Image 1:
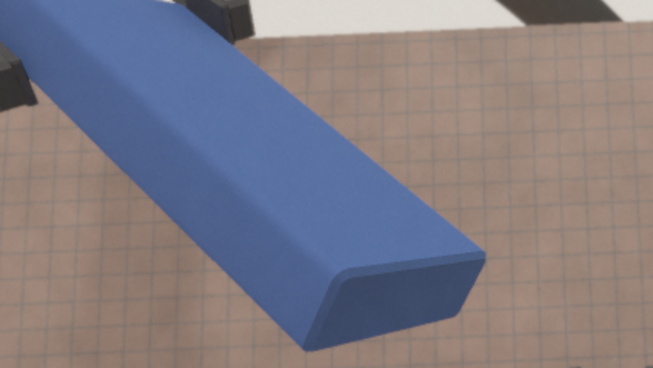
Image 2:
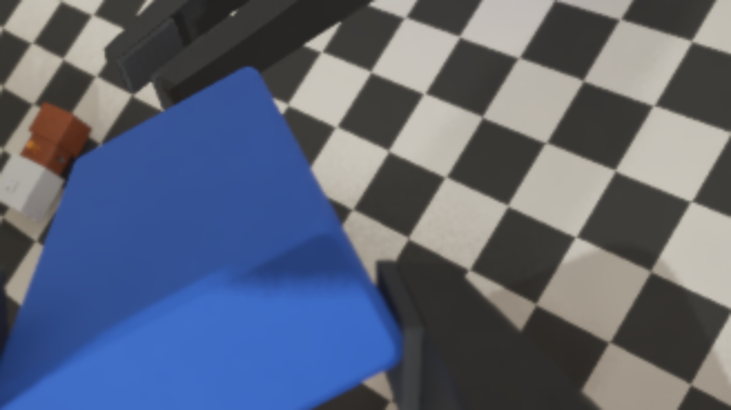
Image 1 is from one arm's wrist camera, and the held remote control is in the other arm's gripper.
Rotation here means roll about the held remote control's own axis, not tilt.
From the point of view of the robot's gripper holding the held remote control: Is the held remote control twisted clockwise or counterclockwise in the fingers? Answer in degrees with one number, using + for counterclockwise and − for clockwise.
28
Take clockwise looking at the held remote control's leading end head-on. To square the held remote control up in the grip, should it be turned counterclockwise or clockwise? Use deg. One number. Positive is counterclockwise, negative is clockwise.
28
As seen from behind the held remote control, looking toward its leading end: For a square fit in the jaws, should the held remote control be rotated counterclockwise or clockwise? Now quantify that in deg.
clockwise, 28°
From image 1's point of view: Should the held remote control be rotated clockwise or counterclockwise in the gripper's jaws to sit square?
counterclockwise
